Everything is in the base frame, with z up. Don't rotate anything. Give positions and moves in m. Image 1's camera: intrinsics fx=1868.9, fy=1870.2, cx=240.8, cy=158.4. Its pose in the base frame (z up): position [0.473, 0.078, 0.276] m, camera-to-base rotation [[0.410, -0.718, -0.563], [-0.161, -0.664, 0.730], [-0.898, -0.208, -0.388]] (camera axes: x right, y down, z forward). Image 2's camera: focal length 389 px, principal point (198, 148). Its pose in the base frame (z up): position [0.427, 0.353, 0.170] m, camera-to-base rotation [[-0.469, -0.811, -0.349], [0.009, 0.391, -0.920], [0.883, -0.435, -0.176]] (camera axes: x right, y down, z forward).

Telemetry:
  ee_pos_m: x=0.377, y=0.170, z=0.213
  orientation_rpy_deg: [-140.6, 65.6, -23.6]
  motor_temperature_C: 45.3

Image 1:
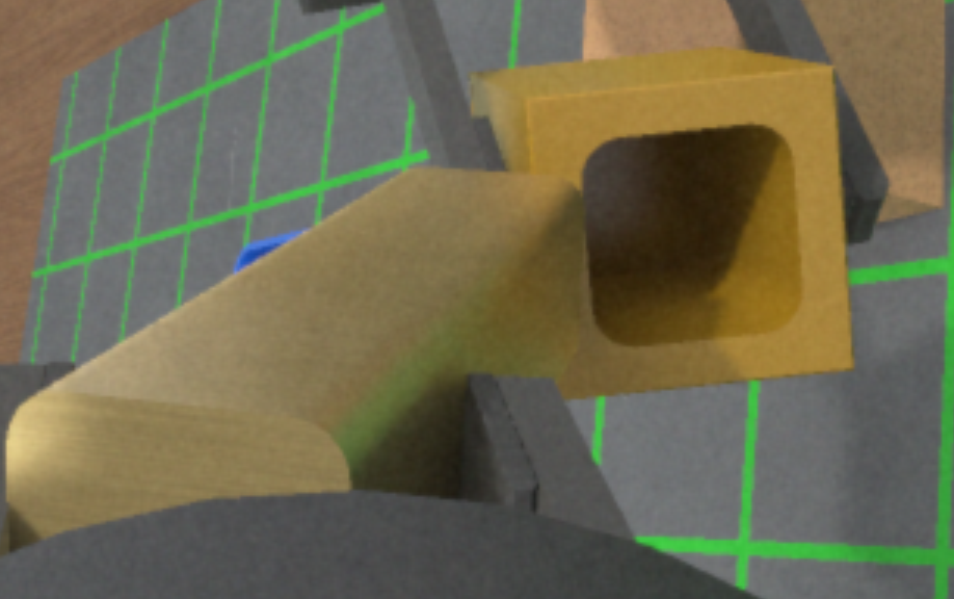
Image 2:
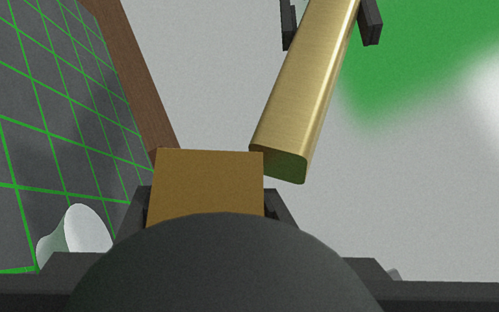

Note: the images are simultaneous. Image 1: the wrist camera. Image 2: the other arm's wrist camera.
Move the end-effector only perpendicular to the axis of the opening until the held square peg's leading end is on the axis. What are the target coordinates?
x=0.389, y=0.168, z=0.191
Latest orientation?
[-140.6, 65.6, -23.6]
